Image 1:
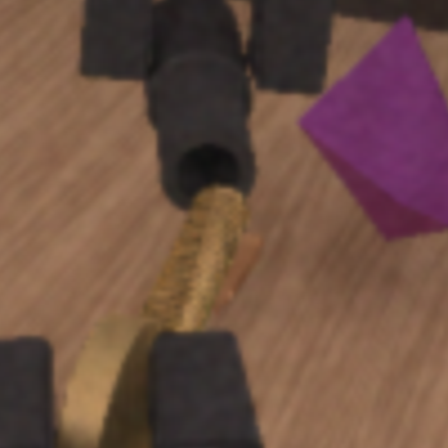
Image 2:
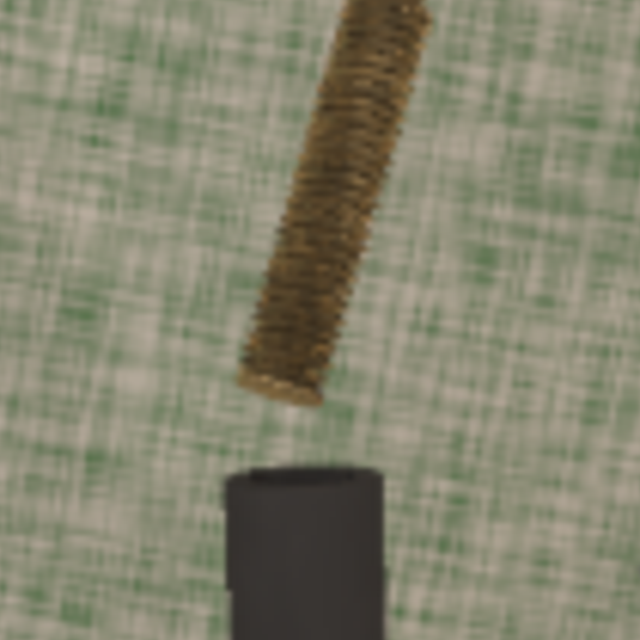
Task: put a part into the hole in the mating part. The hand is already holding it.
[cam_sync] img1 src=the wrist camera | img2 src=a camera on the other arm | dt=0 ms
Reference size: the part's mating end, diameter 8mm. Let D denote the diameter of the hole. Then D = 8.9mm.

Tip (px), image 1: [223, 208]
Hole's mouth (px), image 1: [207, 173]
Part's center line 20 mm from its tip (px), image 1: [178, 307]
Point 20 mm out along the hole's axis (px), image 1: [215, 240]
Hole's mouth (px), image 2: [302, 476]
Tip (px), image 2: [276, 394]
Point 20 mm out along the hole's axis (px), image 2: [295, 231]
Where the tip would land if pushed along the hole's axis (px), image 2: [279, 473]
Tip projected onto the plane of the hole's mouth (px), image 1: [220, 187]
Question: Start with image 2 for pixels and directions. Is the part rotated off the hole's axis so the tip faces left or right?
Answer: Left
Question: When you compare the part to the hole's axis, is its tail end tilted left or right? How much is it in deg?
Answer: 18 degrees right
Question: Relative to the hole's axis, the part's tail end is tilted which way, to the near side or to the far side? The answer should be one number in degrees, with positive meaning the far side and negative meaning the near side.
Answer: +16
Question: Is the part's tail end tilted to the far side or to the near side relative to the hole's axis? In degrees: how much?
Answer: 16 degrees to the far side
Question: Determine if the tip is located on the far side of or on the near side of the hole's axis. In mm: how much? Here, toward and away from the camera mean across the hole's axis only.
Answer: 2.0 mm to the far side
